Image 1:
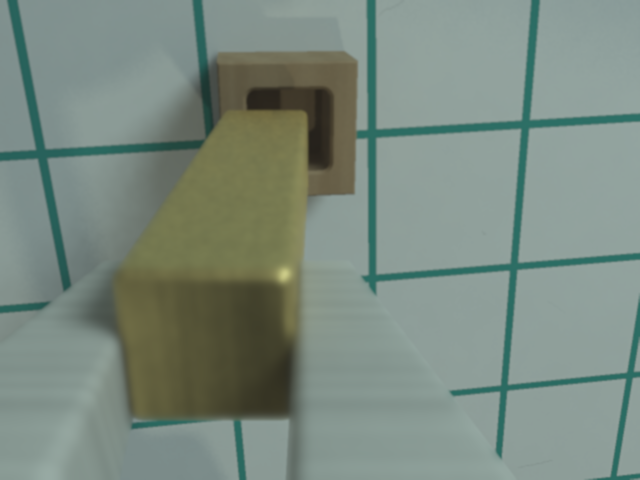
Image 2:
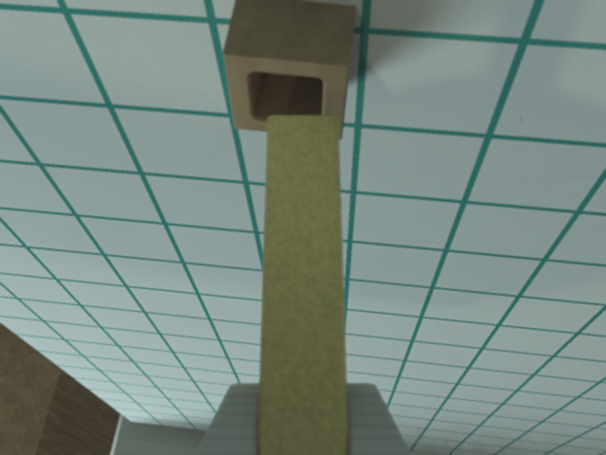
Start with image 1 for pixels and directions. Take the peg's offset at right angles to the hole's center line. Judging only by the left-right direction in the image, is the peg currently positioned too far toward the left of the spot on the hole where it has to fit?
Yes
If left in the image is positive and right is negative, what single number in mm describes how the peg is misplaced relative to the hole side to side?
+5.6 mm
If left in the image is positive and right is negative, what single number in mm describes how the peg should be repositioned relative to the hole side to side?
-5.6 mm
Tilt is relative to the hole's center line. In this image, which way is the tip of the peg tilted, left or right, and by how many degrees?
Right, 7.0 degrees
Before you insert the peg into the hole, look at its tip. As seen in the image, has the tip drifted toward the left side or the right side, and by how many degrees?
The right side, 7.0 degrees
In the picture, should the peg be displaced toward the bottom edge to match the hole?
No
